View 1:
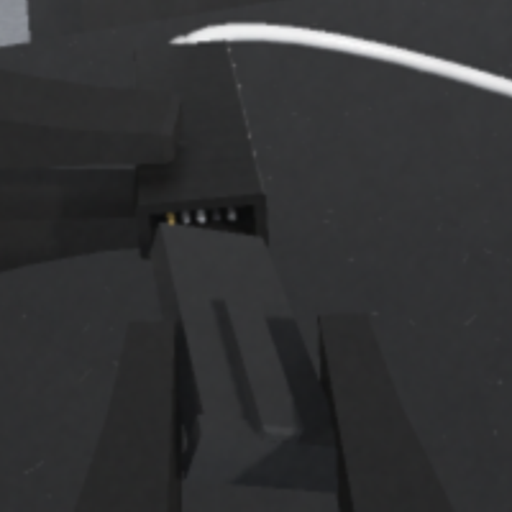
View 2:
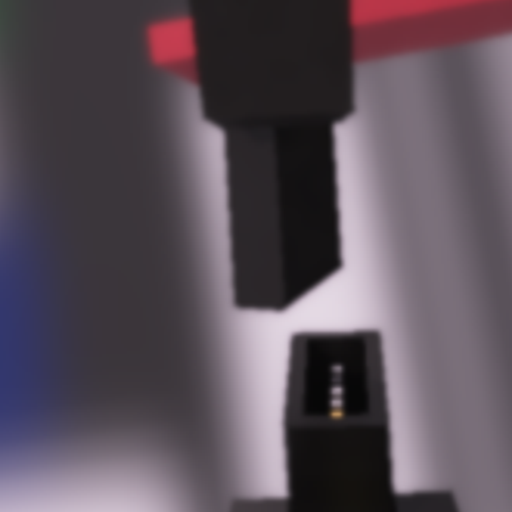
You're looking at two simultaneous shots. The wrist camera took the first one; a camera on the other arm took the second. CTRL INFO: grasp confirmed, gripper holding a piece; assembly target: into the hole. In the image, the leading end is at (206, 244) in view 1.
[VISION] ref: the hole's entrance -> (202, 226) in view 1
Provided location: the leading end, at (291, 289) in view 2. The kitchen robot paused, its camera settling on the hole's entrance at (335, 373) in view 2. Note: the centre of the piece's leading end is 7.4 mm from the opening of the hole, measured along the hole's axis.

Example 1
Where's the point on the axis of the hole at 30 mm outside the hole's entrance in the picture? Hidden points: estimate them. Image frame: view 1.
(227, 429)
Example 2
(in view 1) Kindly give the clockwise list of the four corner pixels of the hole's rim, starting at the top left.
(147, 214), (254, 204), (256, 239), (151, 249)
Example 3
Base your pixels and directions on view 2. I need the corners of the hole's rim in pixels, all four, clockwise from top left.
(306, 338), (364, 336), (370, 414), (301, 416)
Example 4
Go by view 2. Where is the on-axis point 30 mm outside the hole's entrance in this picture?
(313, 21)
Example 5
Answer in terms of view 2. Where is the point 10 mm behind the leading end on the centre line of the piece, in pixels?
(284, 170)
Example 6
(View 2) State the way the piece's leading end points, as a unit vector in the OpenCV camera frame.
[0.06, 1.00, -0.02]
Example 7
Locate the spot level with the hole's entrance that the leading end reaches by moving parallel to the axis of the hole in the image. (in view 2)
(297, 374)
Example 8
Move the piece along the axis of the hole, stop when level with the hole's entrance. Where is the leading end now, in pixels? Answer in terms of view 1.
(201, 205)
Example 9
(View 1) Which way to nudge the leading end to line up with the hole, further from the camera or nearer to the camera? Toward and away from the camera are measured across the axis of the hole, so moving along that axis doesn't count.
Further
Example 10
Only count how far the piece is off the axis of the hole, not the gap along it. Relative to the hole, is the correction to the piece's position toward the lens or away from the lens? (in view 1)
Away from the lens
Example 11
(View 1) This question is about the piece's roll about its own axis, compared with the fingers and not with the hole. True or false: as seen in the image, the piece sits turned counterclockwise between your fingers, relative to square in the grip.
False
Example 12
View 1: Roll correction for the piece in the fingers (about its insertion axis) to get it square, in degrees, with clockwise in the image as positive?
-21°
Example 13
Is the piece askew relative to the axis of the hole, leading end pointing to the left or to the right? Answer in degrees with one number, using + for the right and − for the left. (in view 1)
-6
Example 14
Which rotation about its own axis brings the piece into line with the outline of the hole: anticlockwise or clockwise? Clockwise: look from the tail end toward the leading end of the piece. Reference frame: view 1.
Anticlockwise
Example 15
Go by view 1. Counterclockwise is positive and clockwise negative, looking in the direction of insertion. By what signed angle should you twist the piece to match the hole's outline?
+21°
